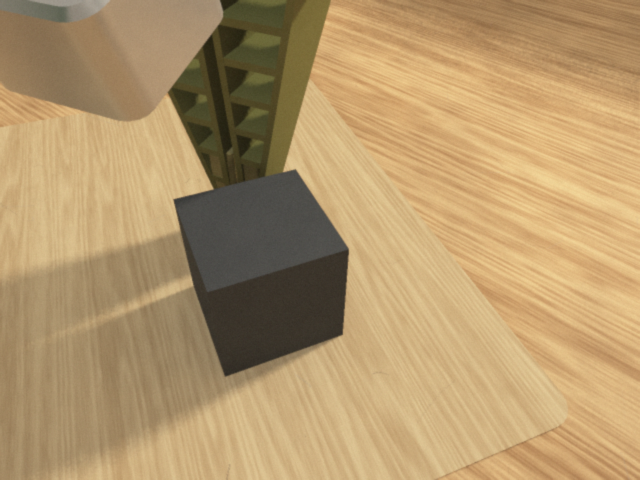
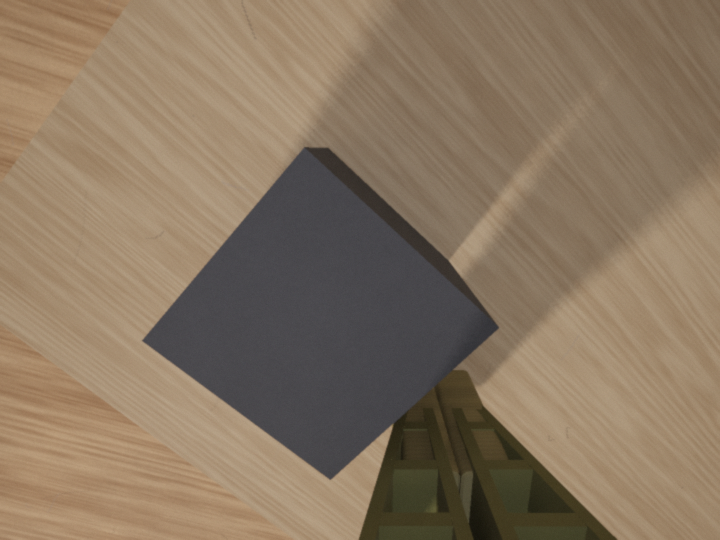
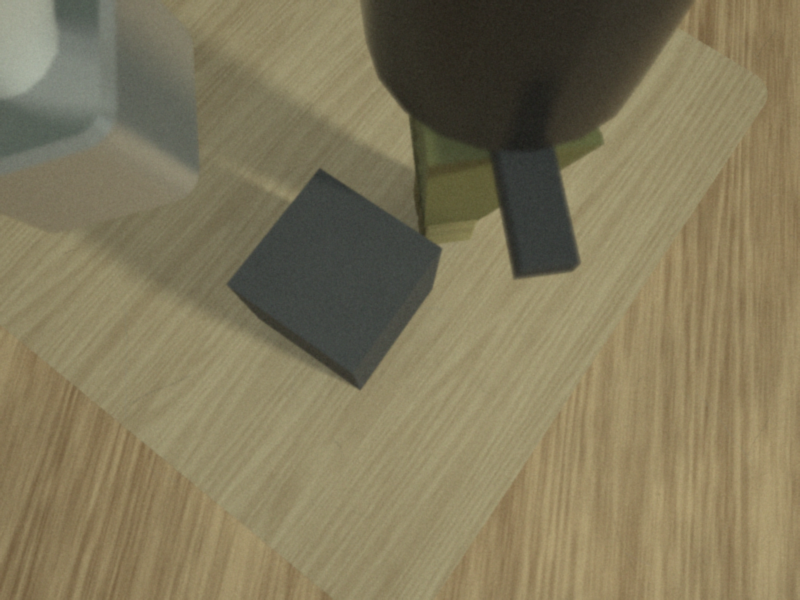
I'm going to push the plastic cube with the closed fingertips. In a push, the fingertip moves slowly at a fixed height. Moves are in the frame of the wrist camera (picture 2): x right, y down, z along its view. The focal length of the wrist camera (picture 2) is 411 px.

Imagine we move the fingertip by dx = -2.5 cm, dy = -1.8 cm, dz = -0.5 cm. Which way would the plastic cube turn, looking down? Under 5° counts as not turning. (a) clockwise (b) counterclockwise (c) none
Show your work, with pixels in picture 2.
The push goes from (429, 397) to (343, 339).
In picture 2, it goes mostly left.
The center of mass is at (329, 291). Projected to the push's height, it's at (334, 271).
The push's line passes below the center of mass.
Pushing left, below the center of mass, turns it clockwise.
Answer: a
